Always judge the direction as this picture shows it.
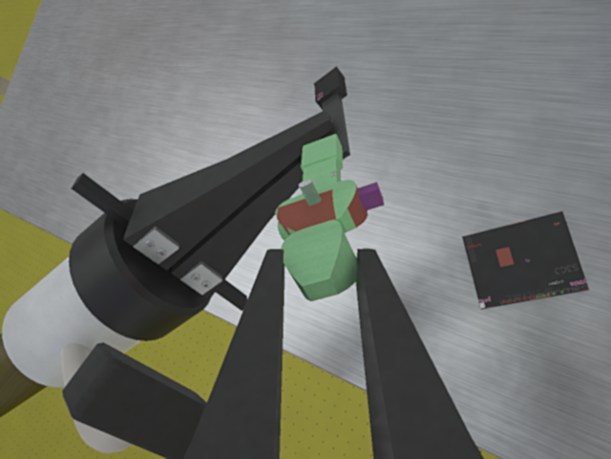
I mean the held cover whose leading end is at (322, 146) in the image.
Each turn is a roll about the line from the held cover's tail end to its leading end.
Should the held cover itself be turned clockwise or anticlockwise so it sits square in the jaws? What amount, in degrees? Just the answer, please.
Clockwise, 23.5 deg
